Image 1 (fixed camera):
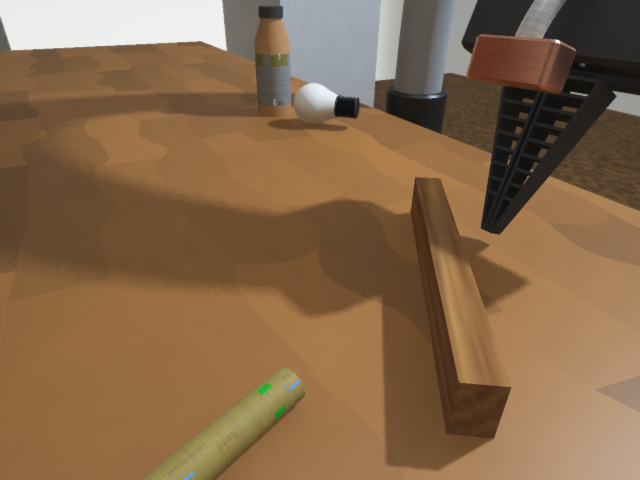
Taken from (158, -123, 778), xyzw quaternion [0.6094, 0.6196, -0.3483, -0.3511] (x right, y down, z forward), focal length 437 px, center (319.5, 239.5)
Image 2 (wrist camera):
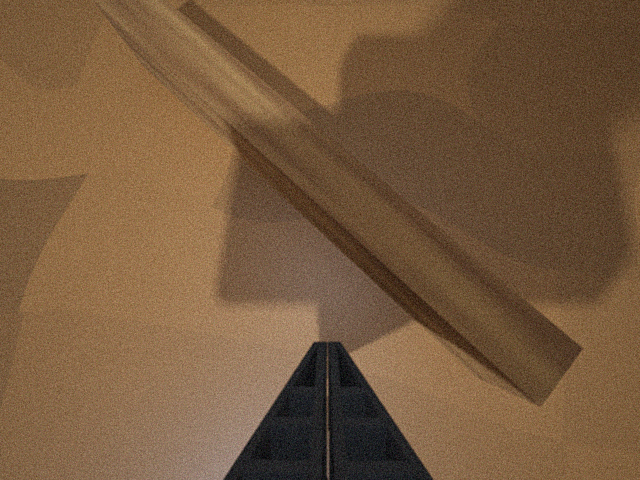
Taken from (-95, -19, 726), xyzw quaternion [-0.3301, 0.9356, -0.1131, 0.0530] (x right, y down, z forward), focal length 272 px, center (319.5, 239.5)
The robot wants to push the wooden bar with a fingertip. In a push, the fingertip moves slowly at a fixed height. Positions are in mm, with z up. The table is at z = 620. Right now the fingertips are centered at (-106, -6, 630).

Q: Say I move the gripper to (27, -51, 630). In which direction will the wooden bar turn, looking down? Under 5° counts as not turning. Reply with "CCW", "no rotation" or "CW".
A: no rotation

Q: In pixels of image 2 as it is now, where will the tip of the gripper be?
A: (156, 69)
